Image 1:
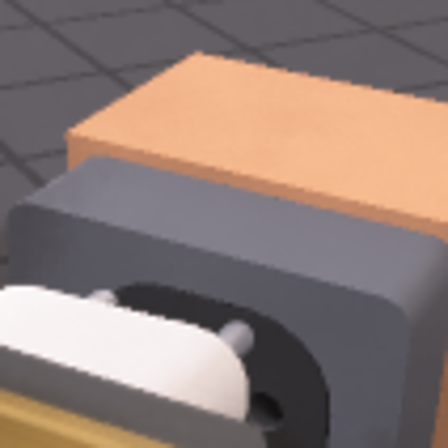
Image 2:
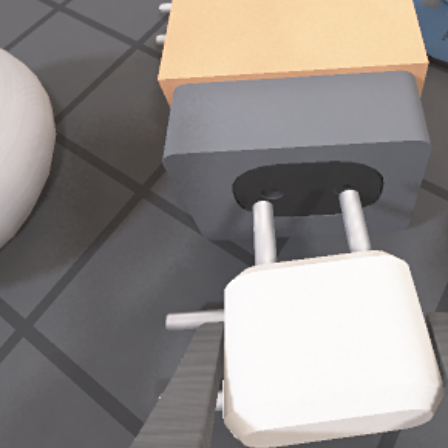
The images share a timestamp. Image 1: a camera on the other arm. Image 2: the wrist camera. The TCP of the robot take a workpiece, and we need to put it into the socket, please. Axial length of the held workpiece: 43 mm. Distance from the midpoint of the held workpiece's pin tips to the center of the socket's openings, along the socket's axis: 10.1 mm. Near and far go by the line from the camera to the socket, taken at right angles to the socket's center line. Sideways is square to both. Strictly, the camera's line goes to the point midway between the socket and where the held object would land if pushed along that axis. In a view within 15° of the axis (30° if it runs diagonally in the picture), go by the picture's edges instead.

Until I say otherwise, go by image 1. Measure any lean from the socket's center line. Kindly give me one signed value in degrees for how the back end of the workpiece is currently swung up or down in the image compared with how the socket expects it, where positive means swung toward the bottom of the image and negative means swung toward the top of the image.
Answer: -2°

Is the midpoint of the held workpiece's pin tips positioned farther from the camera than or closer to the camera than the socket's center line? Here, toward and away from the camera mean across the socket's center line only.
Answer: closer

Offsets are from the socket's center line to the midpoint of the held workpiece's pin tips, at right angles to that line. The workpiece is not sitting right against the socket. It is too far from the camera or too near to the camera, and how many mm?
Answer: Too near to the camera, by 14 mm.

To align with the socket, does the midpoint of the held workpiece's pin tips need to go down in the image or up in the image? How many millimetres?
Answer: down, 10 mm

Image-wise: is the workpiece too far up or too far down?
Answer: Too far up

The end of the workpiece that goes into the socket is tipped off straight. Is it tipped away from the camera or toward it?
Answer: away
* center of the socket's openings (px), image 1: [203, 393]
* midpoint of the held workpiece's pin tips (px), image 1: [171, 320]
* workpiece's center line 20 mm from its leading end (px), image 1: [106, 370]
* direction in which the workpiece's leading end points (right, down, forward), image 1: [0.37, -0.32, 0.87]
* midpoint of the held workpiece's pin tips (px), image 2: [305, 199]
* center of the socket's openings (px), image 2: [308, 192]
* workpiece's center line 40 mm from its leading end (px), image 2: [334, 407]
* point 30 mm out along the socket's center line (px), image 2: [314, 315]
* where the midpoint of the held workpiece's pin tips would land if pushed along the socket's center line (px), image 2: [303, 159]
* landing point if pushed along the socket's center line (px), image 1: [206, 288]
